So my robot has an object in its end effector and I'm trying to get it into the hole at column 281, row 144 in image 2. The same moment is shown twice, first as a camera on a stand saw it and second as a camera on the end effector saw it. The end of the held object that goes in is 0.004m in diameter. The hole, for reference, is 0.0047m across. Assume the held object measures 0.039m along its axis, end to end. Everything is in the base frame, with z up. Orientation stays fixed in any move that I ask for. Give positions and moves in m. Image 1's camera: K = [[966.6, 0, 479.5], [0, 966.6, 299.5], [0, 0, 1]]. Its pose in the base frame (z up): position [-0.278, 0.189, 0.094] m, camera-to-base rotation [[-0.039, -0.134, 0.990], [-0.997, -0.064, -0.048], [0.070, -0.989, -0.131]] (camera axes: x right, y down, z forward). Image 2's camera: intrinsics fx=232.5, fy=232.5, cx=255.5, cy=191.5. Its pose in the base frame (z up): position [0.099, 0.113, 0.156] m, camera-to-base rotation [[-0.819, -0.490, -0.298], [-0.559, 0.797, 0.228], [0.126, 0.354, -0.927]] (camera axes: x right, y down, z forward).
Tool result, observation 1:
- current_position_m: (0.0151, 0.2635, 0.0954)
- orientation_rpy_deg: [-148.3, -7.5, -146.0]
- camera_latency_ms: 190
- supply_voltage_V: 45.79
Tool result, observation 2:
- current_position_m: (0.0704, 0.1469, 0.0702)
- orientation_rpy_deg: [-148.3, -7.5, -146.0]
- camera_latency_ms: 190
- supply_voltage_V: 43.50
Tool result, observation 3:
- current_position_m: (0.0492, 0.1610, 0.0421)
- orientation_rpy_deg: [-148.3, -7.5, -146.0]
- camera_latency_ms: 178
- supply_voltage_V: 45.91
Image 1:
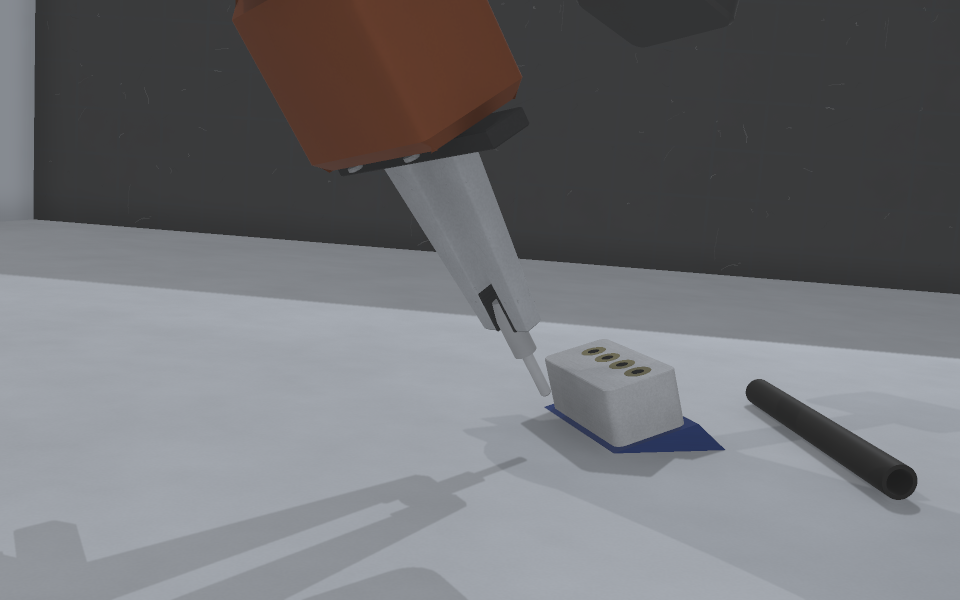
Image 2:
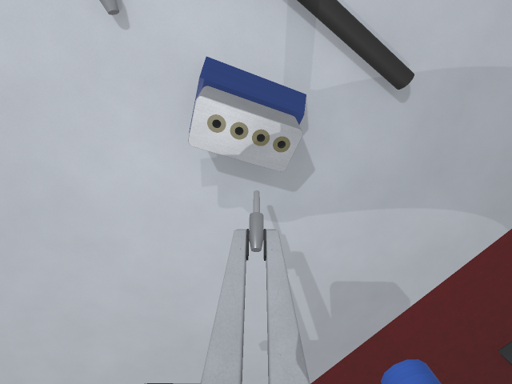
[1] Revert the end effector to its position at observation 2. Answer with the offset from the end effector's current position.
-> (0.0212, -0.0141, 0.0281)

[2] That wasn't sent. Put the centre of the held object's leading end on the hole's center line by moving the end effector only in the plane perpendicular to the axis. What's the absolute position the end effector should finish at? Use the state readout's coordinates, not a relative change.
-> (0.0559, 0.1284, 0.0523)

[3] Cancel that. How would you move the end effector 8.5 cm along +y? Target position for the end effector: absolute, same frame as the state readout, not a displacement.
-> (0.0492, 0.2460, 0.0421)
